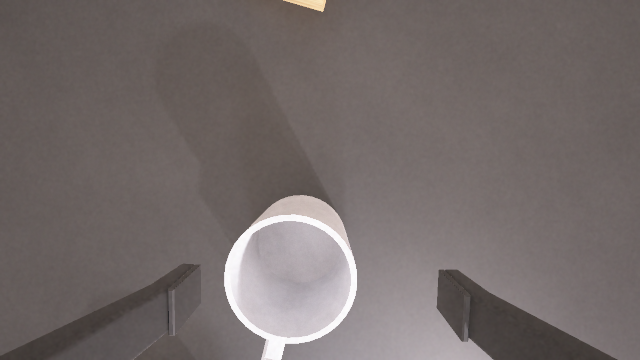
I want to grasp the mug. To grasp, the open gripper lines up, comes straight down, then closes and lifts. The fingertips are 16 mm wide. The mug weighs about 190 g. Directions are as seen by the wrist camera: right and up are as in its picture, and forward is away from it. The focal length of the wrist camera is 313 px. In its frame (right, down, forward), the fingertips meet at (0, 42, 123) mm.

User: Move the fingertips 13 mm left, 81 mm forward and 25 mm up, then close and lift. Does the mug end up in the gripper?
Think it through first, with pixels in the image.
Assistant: Open fingertips: (228, 204) and (370, 207)
Their height above the table: 50 mm
Way in: clear.
The fingers overlap it by 31 mm from their tips.
They meet a corner or a slope.
That's too steep for friction to hold.
Answer: No.
